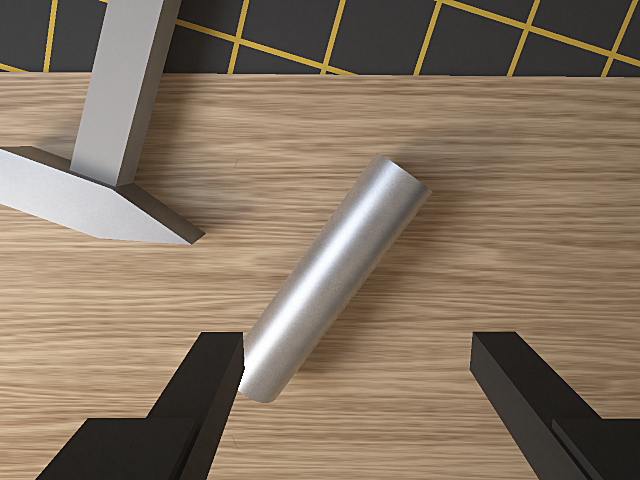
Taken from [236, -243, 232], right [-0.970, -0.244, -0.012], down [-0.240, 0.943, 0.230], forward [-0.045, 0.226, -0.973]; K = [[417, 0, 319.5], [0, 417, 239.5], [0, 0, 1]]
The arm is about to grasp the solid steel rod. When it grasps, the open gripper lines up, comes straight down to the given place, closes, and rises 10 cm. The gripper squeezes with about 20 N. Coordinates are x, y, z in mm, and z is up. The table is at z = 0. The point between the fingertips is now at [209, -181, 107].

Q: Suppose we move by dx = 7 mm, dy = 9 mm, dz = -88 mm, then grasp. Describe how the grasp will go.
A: It slips out of the fingers as they lift.
